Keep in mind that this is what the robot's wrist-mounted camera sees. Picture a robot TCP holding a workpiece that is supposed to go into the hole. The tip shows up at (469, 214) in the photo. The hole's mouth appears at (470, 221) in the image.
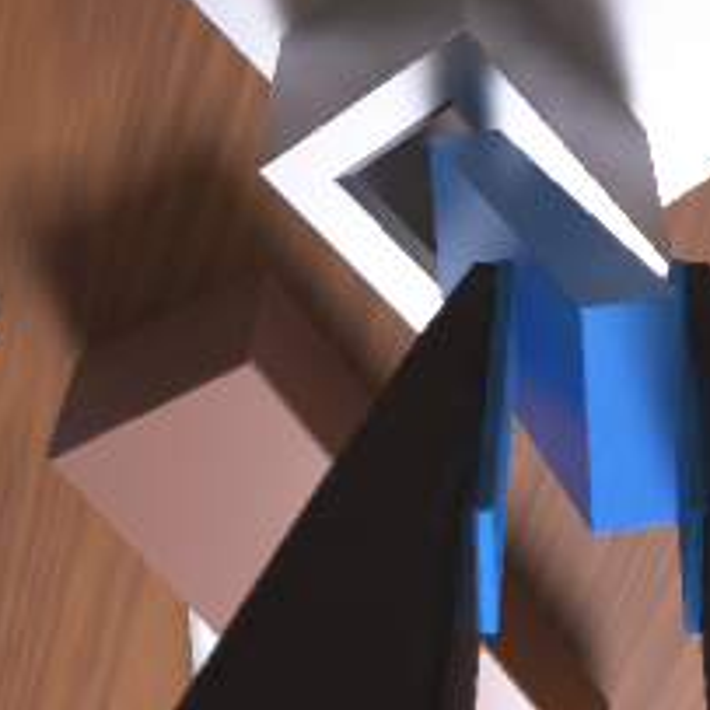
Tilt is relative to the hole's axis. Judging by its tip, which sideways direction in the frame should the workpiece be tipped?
Right
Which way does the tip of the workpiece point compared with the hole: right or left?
Left
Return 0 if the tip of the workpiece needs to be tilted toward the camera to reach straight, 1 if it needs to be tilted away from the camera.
0
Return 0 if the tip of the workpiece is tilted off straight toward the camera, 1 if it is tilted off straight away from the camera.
1
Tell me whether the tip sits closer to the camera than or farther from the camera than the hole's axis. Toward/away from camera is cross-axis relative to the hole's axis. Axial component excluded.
closer
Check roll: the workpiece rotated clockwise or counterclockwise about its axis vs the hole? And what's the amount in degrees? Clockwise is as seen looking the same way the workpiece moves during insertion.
clockwise, 36°
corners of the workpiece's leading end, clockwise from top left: (428, 136), (499, 128), (509, 290), (440, 299)
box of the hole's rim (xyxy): [354, 115, 581, 320]
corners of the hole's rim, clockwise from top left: (354, 180), (451, 115), (581, 260), (488, 320)
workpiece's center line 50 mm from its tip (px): (573, 339)
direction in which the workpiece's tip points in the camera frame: [-0.27, -0.23, 0.93]
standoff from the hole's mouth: 4.2 mm
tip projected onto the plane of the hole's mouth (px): (469, 197)
